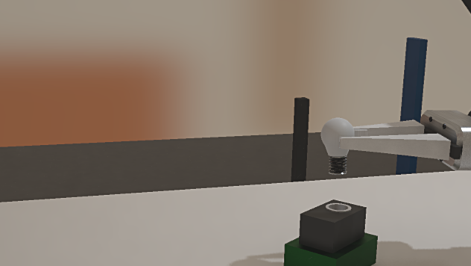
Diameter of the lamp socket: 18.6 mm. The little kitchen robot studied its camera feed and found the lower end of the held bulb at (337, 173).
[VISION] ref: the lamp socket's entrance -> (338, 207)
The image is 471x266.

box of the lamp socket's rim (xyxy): [328, 204, 348, 210]
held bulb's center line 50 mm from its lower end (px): (337, 119)
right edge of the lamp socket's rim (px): (348, 207)

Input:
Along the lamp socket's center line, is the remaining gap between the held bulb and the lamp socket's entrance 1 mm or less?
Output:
no
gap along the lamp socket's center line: 30.8 mm
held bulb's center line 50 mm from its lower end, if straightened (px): (340, 119)
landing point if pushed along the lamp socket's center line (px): (335, 204)

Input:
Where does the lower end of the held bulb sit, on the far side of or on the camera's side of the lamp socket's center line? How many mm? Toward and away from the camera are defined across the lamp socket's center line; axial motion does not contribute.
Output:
Unclear from this view: probably between 4.0 mm to the camera's side and 9.0 mm to the far side. I'd look again from closer, or from another side.

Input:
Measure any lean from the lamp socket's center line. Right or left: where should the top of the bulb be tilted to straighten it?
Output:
right

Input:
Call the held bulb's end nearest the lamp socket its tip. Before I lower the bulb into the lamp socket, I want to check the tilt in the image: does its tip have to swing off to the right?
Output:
No

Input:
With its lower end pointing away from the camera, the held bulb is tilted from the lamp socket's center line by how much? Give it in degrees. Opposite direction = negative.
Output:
-4
